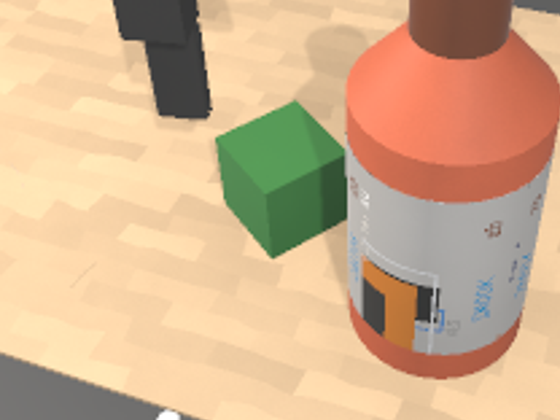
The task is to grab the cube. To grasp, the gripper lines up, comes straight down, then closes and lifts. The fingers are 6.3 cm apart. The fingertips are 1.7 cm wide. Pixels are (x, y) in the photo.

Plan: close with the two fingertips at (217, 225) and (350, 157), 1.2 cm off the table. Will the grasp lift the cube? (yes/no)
yes
